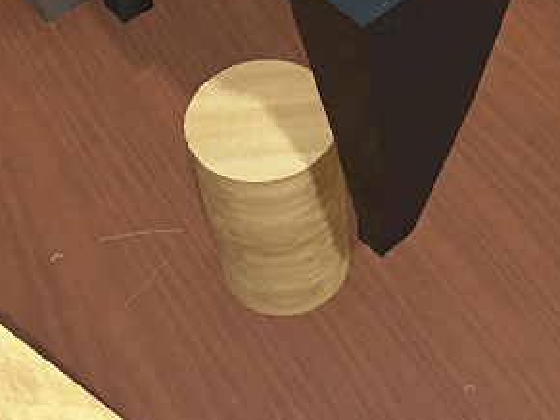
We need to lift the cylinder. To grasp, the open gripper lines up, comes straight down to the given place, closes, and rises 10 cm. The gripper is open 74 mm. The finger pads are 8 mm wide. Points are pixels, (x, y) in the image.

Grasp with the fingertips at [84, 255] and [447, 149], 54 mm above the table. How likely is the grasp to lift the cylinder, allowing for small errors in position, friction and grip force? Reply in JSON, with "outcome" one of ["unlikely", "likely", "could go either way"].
{"outcome": "unlikely"}
